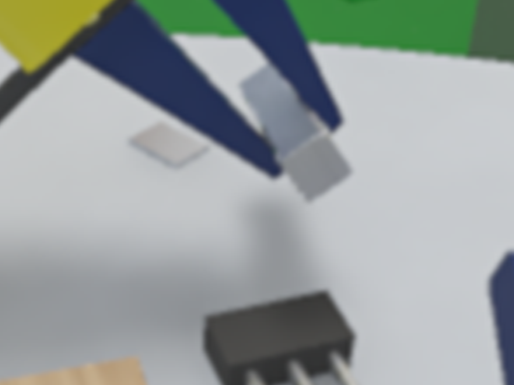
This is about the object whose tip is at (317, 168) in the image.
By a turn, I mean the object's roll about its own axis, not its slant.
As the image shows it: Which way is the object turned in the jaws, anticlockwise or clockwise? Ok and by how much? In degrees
Clockwise, 6 degrees
